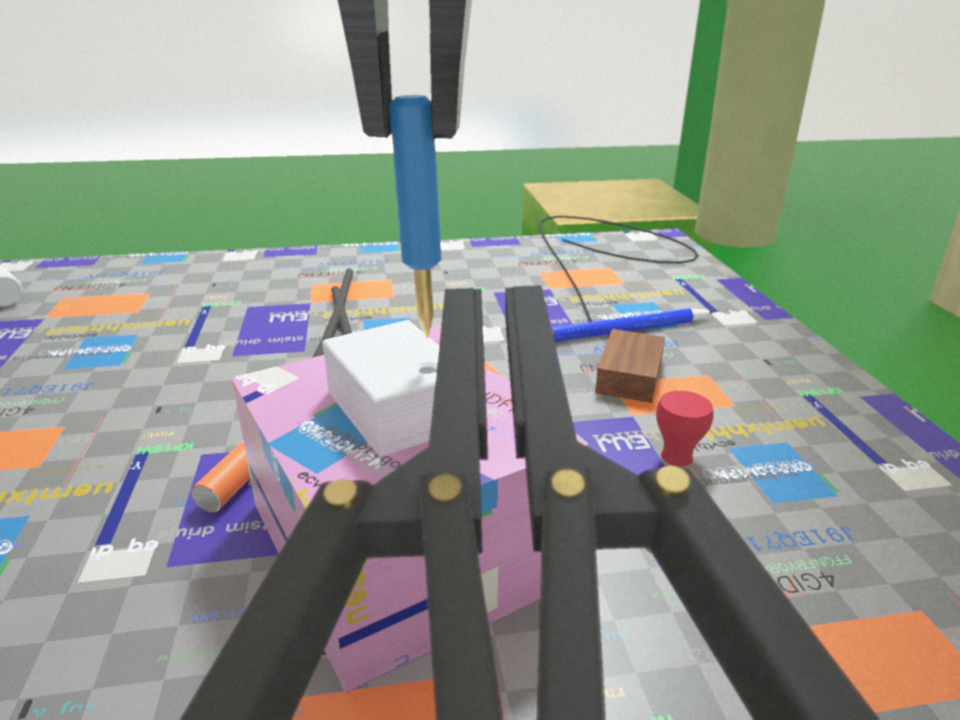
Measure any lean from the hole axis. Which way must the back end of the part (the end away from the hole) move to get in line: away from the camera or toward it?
Toward it
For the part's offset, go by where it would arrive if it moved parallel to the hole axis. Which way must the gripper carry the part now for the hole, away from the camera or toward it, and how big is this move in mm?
Toward the camera, 2.9 mm.
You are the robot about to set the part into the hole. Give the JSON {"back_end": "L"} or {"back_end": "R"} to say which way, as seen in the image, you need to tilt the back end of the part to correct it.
{"back_end": "R"}
